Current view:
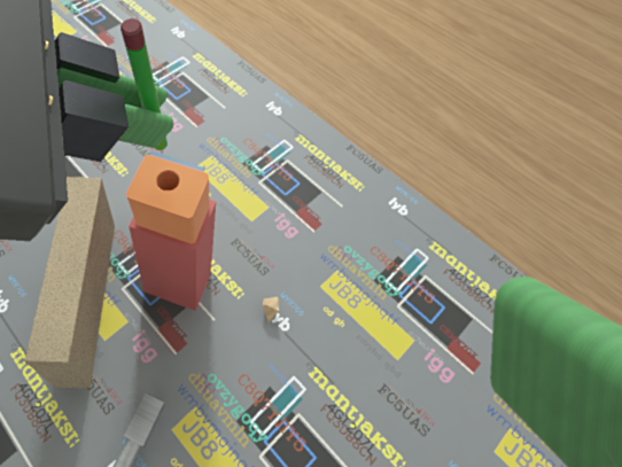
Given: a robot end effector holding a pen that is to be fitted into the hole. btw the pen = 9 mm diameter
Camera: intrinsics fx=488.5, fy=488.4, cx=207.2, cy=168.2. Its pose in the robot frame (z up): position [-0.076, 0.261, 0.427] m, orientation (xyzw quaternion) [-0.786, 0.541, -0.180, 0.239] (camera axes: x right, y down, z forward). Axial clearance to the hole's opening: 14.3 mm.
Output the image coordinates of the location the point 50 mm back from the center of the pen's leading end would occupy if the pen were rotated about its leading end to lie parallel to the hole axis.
[153, 103]

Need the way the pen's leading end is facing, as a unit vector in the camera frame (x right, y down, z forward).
[0.03, 0.43, 0.90]

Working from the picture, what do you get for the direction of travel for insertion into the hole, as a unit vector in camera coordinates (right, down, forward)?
[0.01, 0.49, 0.87]

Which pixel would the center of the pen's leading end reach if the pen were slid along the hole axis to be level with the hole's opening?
[164, 164]

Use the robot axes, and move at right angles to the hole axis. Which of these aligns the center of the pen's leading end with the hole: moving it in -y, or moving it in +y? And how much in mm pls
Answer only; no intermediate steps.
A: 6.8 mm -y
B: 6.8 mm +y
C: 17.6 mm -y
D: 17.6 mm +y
A

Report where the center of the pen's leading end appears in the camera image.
[162, 152]

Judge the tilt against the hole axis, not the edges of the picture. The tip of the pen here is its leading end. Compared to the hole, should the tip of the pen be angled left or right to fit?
Left.

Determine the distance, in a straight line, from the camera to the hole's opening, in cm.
30.9 cm

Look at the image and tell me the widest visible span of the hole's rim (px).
23 px

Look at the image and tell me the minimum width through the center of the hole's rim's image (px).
20 px

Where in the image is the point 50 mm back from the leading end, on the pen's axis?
[151, 108]

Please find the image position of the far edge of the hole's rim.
[166, 170]

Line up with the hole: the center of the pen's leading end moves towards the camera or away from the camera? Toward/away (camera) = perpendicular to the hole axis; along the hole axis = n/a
Towards

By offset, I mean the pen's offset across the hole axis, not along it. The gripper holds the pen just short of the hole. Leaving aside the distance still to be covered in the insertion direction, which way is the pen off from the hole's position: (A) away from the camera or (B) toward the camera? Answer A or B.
A

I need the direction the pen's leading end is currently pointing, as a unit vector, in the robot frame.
[0.17, 0.01, -0.99]

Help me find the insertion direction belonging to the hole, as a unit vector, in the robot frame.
[0.10, 0.00, -1.00]

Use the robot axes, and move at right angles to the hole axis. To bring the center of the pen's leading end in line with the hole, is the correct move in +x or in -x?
-x

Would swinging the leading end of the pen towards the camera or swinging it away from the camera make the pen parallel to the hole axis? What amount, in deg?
Towards, 4°

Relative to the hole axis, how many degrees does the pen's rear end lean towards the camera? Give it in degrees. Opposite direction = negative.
4

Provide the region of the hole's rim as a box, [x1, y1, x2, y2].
[156, 170, 179, 190]

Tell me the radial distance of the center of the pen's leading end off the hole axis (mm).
12.3 mm
